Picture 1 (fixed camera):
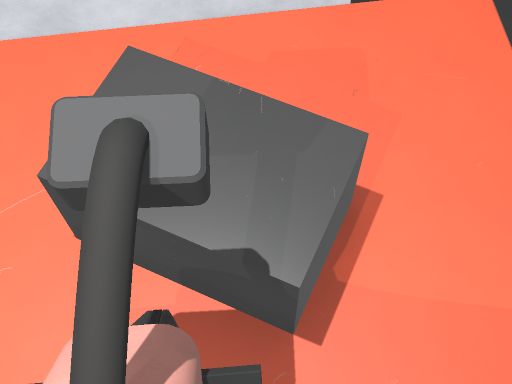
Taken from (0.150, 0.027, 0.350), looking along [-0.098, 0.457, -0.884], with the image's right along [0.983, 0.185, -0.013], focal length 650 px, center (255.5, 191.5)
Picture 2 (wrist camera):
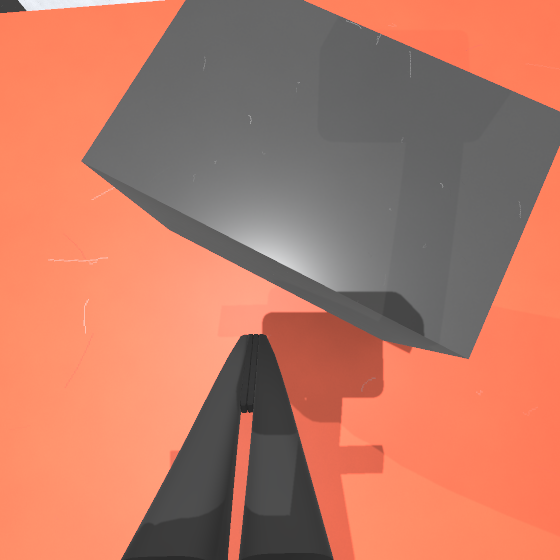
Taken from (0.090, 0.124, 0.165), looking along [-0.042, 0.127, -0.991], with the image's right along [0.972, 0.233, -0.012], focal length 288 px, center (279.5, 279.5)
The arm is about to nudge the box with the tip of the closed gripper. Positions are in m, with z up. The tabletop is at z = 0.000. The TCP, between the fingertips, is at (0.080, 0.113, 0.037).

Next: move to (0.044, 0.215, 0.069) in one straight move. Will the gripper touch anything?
Yes

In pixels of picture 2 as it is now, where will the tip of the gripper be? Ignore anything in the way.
(219, 53)
